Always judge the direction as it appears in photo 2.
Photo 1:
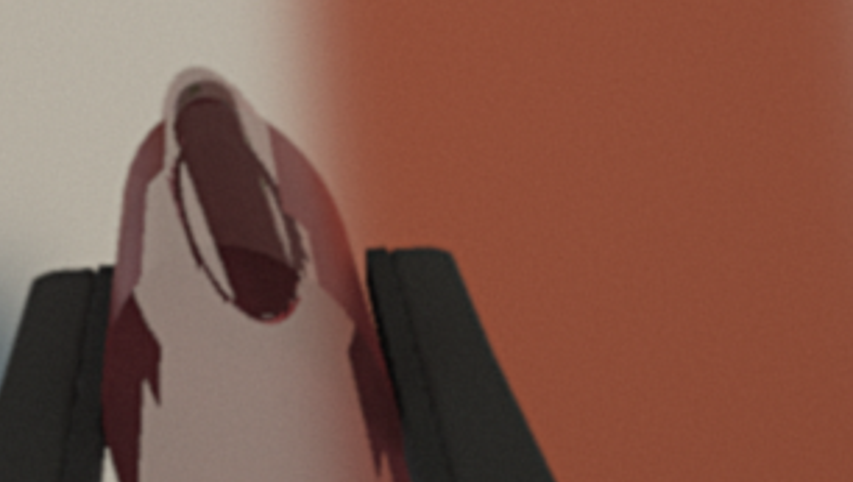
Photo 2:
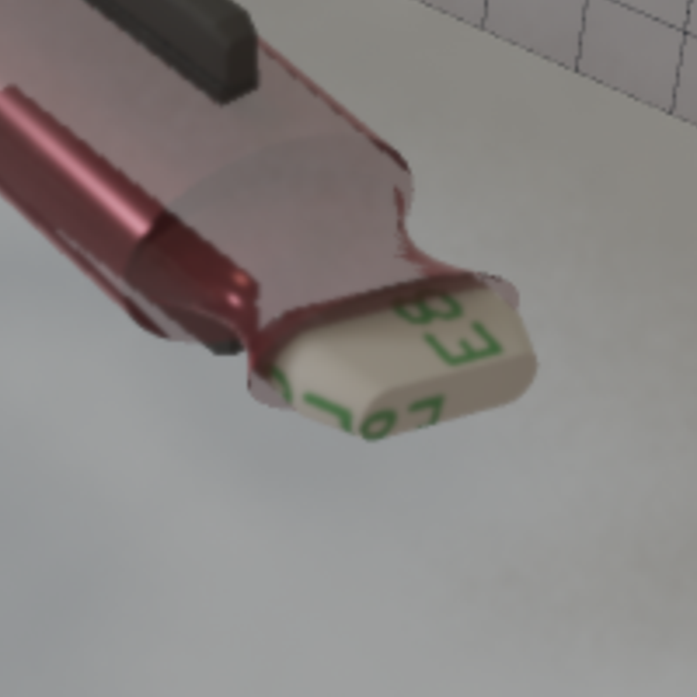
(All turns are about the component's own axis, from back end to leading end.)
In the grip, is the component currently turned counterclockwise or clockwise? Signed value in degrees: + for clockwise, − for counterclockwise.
16
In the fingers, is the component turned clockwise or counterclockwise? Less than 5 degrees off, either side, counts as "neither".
clockwise
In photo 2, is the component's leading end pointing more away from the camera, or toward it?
toward
